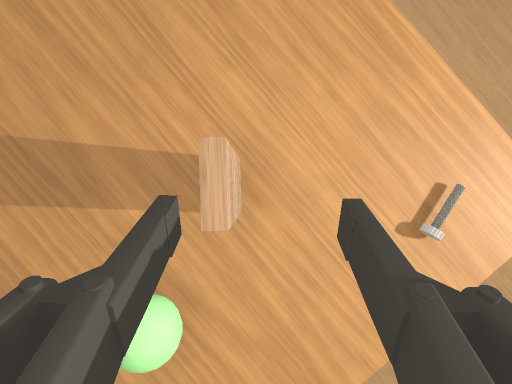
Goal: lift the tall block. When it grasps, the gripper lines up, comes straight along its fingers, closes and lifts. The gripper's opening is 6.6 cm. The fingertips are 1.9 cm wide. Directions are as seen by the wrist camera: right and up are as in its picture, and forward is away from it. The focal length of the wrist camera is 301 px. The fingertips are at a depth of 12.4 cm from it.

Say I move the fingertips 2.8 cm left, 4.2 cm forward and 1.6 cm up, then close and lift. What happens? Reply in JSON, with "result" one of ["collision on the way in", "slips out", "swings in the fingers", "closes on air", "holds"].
{"result": "holds"}

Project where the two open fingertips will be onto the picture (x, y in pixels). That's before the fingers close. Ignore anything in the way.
[147, 180] and [267, 182]

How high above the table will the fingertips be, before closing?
12.5 cm

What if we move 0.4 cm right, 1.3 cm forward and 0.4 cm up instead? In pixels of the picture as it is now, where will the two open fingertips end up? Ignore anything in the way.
[195, 204] and [340, 207]

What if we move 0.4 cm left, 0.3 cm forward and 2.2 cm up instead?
[172, 163] and [328, 166]

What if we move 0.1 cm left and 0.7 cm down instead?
[177, 233] and [337, 236]

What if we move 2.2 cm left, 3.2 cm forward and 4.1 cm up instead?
[153, 132] and [279, 134]
